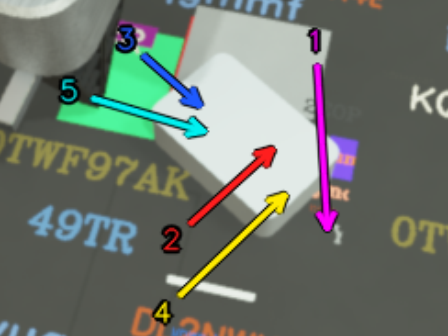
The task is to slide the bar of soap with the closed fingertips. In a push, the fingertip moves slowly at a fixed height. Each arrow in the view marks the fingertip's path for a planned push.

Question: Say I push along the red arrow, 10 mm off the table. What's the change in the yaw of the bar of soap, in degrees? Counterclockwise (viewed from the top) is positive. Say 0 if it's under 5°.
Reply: 39
